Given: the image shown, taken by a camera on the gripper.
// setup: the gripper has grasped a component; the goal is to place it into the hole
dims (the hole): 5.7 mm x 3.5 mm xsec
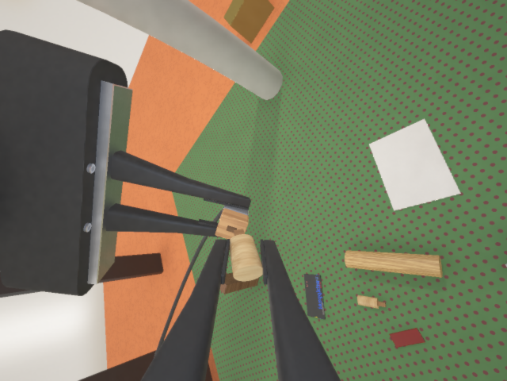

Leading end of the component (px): [238, 231]
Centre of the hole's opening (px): [231, 229]
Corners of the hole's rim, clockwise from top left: [227, 225], [237, 228], [235, 233], [225, 230]
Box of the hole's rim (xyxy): [225, 225, 237, 233]
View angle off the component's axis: 31 deg
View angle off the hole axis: 27 deg
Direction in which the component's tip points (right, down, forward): [-0.19, -0.34, 0.92]
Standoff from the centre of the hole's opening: 0.9 mm
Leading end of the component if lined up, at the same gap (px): [231, 230]
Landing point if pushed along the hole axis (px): [238, 231]
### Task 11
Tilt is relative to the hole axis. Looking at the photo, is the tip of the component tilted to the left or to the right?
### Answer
To the left.
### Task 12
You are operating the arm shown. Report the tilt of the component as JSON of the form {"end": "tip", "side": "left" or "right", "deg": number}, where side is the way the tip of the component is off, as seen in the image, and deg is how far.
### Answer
{"end": "tip", "side": "left", "deg": 9}
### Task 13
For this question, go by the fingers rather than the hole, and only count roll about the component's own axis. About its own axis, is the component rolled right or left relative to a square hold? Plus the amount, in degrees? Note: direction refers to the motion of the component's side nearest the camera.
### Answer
Hard to tell from this view: somewhere between 18 deg left and 10 deg right. I'd look again from closer, or from another side.
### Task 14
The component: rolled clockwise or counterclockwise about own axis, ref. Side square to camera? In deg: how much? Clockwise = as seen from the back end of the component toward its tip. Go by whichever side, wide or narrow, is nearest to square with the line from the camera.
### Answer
Hard to tell from this view: probably between 23 deg clockwise and 5 deg counterclockwise. I'd look again from closer, or from another side.
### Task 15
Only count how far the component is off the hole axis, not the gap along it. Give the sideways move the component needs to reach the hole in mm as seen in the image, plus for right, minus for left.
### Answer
-4.3 mm
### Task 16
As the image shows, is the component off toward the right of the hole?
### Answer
Yes
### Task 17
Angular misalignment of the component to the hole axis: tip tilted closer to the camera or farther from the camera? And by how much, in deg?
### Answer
2 deg closer
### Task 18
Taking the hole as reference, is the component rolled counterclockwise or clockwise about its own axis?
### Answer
Counterclockwise
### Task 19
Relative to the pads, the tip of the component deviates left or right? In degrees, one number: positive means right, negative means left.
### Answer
-9
